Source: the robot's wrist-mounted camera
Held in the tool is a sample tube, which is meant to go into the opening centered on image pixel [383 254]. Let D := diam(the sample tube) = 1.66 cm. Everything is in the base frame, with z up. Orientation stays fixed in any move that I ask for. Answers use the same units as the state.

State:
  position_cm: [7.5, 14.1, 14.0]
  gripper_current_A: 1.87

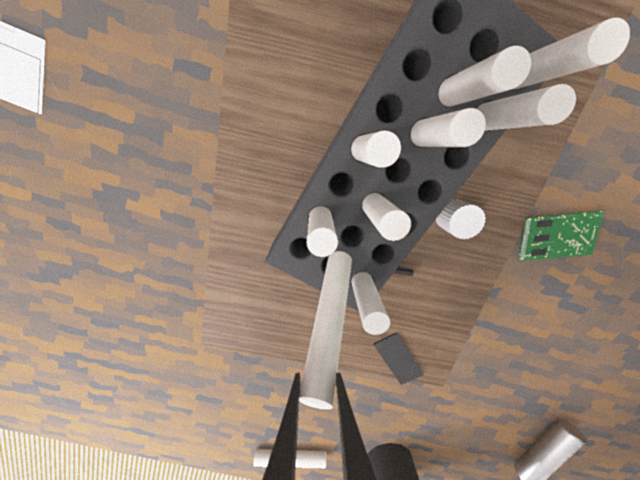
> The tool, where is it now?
[7.5, 14.1, 14.0]

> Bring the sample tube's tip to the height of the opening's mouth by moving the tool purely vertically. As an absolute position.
[7.5, 14.1, 12.8]
